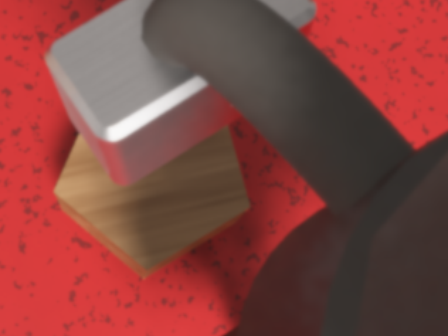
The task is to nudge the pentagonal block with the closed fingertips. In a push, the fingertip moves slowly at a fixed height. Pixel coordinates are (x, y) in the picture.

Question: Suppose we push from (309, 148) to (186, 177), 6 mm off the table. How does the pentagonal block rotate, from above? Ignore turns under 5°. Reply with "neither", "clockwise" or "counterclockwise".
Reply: neither
